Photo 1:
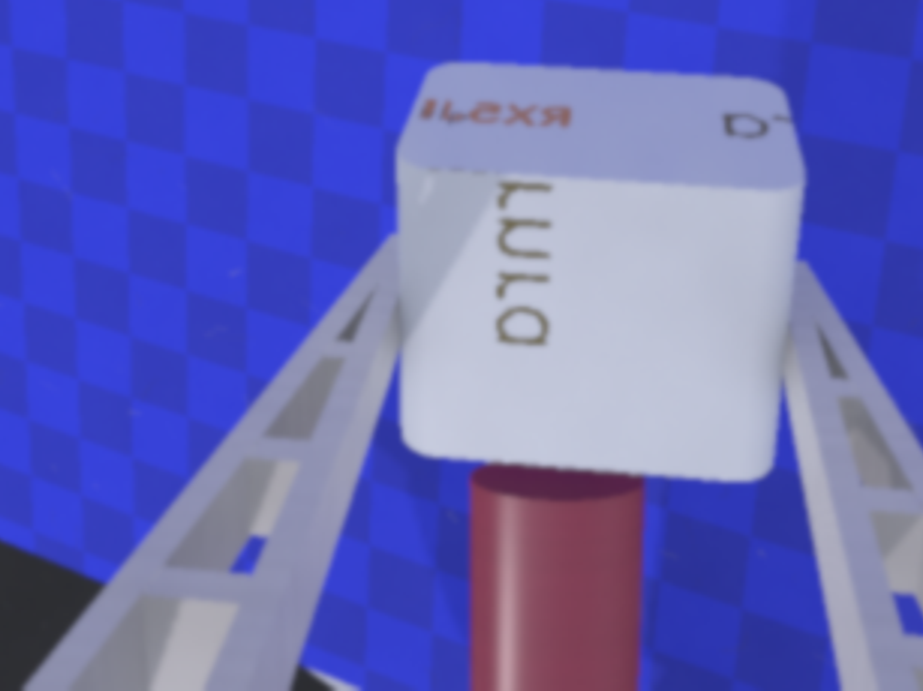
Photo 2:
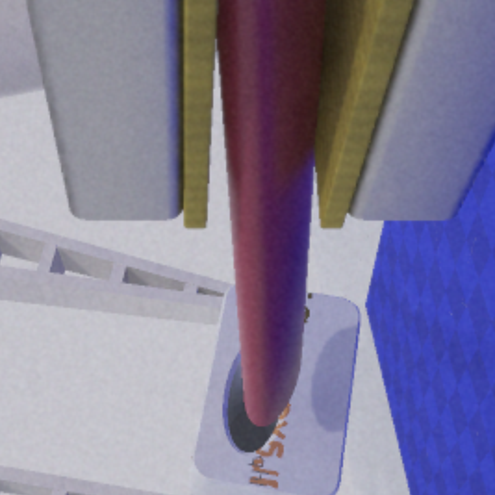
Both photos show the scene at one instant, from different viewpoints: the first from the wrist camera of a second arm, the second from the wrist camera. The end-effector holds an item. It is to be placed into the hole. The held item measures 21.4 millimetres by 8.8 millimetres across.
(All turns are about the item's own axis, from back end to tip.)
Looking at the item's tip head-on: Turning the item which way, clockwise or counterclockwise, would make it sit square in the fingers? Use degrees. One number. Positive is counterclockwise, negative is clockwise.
-15
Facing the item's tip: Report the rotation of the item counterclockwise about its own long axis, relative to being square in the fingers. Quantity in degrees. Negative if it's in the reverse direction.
15
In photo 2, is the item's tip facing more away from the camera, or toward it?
Away
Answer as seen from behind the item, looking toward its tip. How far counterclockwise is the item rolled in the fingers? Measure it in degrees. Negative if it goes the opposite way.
-15
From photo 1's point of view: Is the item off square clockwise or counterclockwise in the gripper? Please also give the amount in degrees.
Counterclockwise, 15°
